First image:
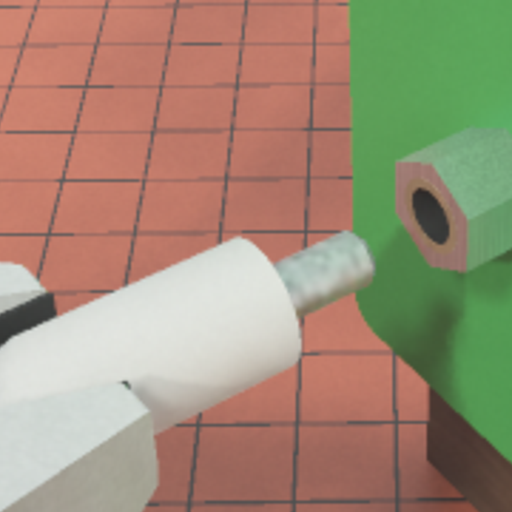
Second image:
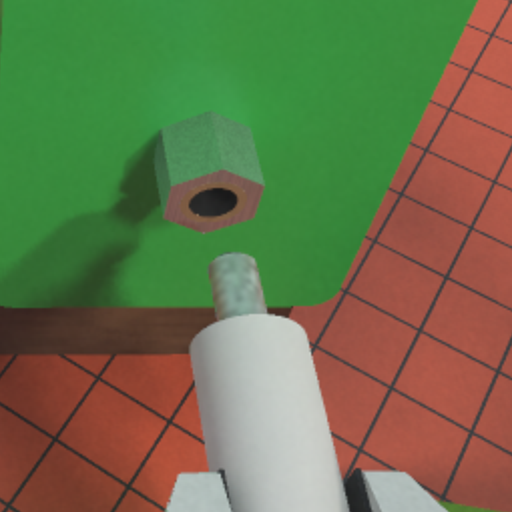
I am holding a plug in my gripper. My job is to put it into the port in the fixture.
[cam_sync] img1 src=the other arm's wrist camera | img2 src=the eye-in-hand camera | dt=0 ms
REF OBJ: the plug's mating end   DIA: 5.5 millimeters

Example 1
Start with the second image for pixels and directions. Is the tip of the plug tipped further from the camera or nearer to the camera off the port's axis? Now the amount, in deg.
1° further
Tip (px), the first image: x=363, y=254
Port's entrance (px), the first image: x=430, y=216
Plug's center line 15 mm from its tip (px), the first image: x=223, y=320
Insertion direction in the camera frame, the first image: [0.80, -0.36, 0.48]
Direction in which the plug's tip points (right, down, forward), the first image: [0.80, -0.35, 0.48]
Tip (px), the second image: x=230, y=261
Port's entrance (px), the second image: x=213, y=202
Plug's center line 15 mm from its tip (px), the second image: x=254, y=378
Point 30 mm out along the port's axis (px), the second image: x=261, y=437
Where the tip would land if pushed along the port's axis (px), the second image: x=218, y=202
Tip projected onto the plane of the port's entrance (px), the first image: x=434, y=219
